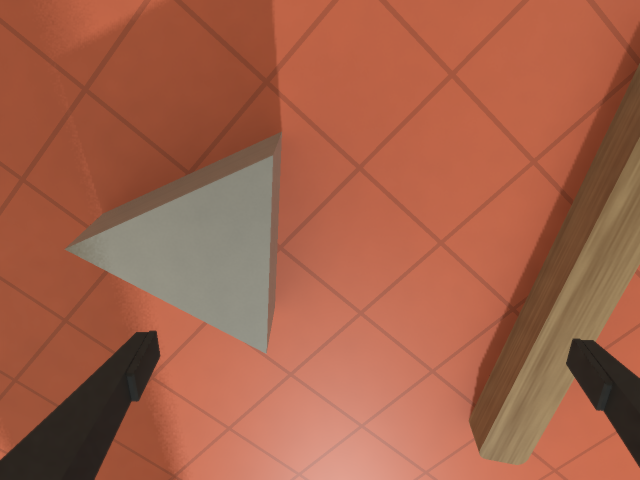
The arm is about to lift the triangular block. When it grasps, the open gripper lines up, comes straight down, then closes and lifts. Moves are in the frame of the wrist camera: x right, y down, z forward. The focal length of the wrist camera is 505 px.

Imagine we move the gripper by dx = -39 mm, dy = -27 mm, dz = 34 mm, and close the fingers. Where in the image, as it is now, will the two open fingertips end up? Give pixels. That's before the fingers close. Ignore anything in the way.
(71, 238) and (396, 243)

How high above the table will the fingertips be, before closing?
16 mm

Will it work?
Yes.

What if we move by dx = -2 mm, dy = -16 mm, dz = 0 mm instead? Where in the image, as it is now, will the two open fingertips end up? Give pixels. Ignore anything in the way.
(150, 283) and (559, 290)
